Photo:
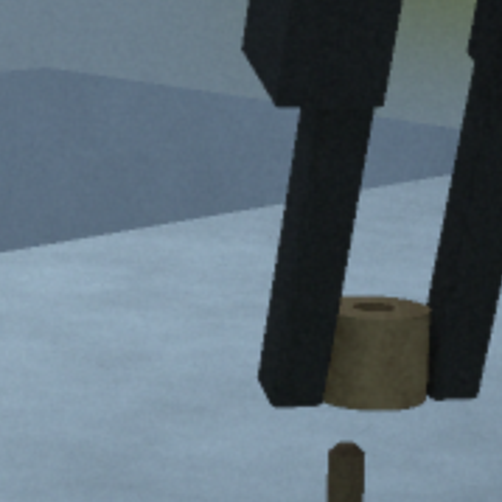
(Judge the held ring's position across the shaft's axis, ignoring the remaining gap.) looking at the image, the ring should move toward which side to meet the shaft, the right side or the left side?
the left side
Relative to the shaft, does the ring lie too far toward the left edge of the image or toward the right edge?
It lies too far toward the right edge.
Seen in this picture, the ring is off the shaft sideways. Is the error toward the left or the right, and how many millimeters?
Toward the right, 4.4 mm
